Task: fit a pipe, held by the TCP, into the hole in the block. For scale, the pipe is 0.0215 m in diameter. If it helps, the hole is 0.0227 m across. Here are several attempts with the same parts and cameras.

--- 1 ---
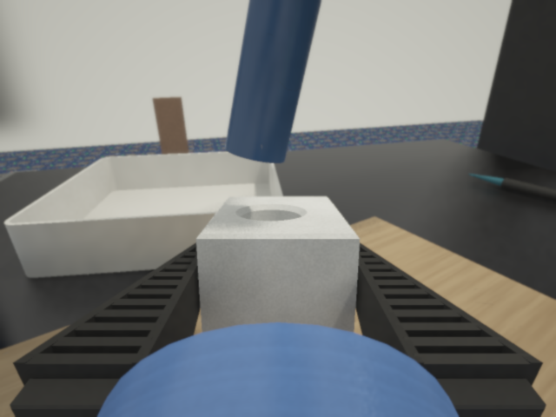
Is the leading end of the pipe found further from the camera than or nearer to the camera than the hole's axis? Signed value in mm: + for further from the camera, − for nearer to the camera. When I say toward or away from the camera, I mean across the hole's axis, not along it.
-1.9

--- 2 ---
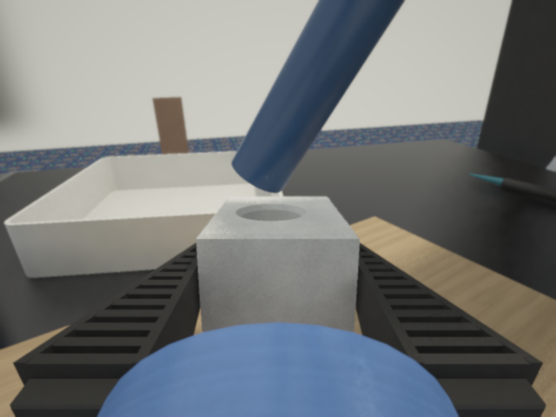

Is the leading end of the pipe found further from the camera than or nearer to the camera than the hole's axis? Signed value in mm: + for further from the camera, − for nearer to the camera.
2.3

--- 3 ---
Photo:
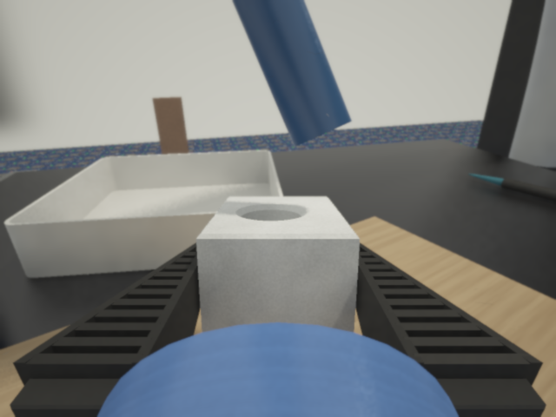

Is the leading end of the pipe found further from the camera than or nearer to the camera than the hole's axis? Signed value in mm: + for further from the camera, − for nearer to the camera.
-0.8

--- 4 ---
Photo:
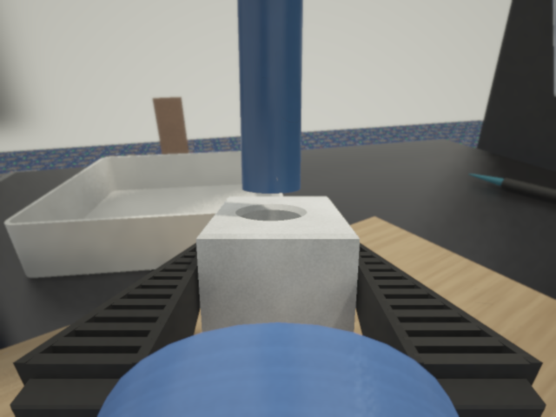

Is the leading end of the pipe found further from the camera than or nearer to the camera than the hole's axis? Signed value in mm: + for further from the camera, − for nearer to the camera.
0.0

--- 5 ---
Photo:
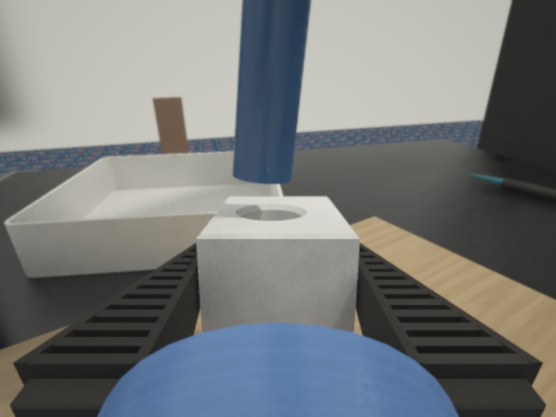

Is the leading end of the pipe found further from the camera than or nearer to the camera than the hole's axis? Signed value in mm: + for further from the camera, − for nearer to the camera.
-0.2

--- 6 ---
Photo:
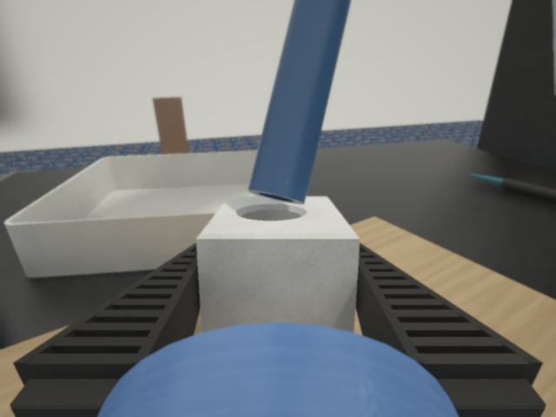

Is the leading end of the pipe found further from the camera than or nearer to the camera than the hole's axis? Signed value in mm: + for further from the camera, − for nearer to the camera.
-1.0
